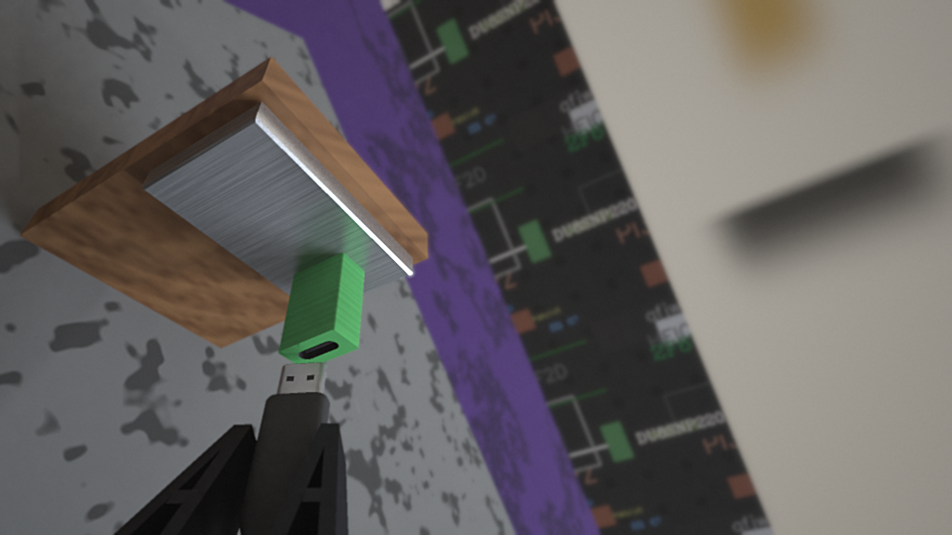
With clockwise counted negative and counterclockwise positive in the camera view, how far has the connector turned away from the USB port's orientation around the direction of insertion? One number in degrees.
-28°
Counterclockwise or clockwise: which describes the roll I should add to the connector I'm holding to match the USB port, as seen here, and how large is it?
Counterclockwise, 28°.
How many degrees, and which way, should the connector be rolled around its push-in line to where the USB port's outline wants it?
28° counterclockwise.
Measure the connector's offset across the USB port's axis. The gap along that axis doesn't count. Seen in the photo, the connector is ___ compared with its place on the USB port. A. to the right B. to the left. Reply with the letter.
B
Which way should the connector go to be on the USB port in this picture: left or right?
right
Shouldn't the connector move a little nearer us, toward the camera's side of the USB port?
Yes
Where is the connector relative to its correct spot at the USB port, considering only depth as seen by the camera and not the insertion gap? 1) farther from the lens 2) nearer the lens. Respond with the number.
1
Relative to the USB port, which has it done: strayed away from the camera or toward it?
away
